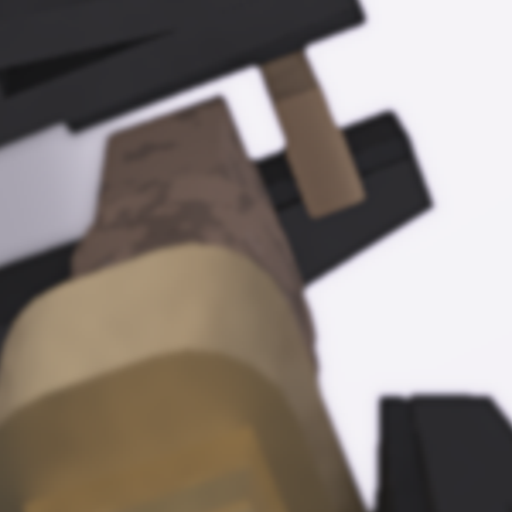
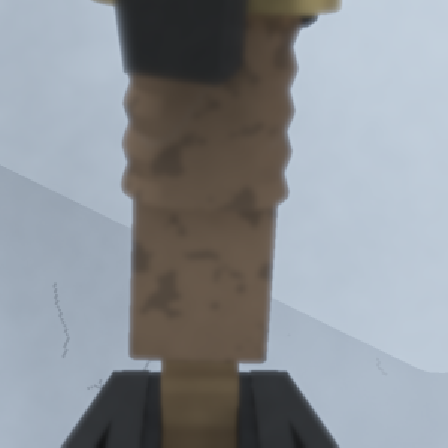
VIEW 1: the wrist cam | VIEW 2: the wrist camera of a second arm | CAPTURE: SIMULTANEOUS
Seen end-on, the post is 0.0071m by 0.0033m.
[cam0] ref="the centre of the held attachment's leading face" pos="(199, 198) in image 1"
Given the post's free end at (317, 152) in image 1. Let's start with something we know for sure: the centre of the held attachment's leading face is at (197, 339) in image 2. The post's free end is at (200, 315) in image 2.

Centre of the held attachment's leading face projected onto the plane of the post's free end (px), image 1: (198, 193)
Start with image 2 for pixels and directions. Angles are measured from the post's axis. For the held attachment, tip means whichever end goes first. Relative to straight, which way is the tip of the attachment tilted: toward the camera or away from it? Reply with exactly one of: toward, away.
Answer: away
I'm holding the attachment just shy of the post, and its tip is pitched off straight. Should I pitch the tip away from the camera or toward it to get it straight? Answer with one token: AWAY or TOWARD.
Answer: TOWARD
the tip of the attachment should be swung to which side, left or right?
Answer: right
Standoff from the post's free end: 1 mm
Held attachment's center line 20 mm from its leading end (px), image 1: (194, 362)
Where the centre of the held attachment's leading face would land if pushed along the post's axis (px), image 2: (197, 350)
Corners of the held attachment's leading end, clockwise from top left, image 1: (101, 132), (225, 87), (295, 264), (173, 307)
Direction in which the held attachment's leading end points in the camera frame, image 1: [0.00, -0.19, 0.98]
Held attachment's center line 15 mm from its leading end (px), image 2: (205, 171)
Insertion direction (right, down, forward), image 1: [-0.07, -0.12, 0.99]
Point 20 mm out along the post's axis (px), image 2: (200, 101)
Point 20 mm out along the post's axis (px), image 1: (367, 274)
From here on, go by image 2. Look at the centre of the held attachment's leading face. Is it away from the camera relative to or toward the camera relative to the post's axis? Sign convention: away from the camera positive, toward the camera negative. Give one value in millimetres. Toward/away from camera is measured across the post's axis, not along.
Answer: -7
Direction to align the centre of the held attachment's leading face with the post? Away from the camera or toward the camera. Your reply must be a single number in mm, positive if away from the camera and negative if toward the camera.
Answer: 7
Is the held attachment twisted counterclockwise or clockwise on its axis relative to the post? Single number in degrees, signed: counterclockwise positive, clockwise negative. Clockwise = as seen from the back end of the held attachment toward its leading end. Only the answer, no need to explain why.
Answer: 1
